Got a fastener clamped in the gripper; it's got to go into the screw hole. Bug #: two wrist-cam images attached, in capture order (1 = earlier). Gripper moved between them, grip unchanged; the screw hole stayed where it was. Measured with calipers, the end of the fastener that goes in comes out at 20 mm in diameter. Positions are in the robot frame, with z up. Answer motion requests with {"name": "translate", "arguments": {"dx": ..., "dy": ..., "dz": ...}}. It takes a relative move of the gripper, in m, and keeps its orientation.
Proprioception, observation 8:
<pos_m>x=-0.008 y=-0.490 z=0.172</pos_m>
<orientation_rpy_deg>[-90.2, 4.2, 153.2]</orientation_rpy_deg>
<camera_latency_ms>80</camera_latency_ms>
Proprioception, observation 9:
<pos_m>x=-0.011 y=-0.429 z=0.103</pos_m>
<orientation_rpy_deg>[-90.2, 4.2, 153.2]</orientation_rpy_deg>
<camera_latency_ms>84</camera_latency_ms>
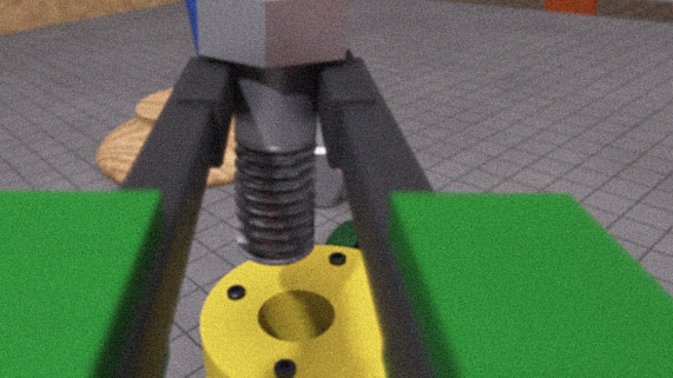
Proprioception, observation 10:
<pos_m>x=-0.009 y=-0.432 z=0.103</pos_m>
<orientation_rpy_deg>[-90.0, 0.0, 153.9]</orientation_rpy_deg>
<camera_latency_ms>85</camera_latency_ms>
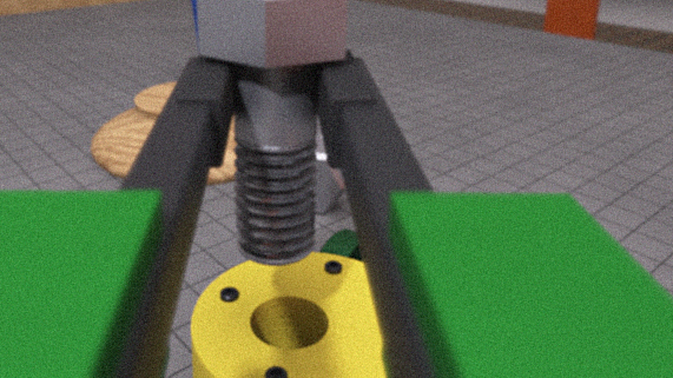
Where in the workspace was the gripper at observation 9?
x=-0.011 y=-0.429 z=0.103
